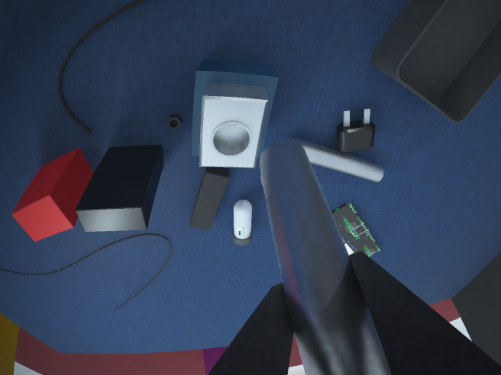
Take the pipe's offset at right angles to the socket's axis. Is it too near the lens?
Yes

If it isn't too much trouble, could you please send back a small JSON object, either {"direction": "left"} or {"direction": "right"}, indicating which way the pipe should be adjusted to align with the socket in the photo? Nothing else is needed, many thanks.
{"direction": "left"}

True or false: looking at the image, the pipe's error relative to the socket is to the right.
True
